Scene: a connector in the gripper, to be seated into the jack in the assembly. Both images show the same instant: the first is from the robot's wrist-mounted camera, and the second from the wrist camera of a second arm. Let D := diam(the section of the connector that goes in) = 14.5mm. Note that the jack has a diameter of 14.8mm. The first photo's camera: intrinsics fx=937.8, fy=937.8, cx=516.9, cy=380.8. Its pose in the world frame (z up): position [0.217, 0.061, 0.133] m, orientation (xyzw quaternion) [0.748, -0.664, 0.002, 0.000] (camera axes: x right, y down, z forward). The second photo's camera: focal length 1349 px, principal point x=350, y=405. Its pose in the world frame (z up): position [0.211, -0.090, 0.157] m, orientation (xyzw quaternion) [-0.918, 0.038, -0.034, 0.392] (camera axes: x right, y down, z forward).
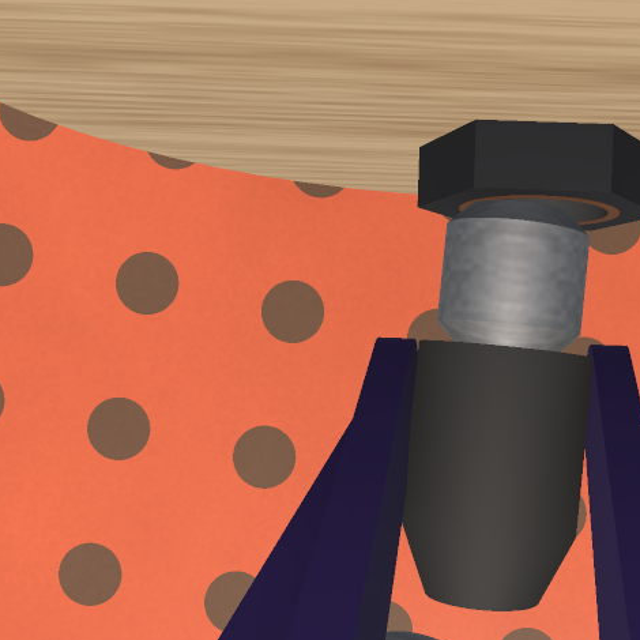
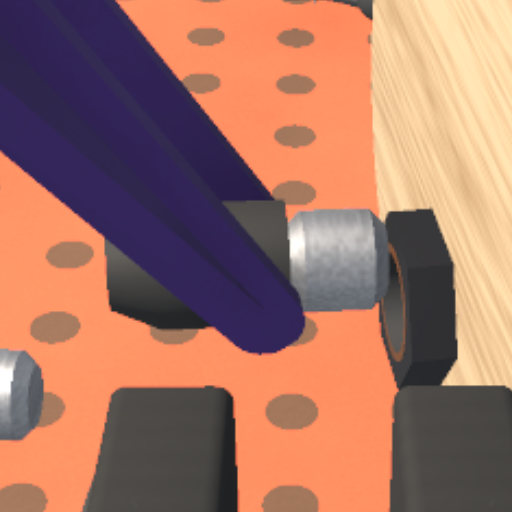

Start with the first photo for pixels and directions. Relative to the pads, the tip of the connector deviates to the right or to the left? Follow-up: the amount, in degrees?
4° right
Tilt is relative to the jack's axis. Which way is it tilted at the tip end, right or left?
right
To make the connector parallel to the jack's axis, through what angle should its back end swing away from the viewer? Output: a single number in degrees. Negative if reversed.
0
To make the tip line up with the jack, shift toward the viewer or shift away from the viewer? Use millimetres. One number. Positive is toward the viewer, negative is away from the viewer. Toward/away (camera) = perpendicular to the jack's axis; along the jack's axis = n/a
-6.7
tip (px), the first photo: x=520, y=211
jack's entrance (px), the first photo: x=539, y=211
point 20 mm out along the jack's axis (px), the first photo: x=533, y=397
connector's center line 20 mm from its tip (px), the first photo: x=500, y=409
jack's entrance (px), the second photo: x=392, y=302
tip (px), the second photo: x=384, y=258
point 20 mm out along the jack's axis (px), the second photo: x=255, y=315
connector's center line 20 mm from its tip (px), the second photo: x=243, y=264
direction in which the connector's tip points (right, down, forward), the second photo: [0.99, -0.05, 0.11]
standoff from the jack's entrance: 1.2 mm
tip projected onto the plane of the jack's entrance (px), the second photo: x=392, y=257
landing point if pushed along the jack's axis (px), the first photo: x=520, y=198
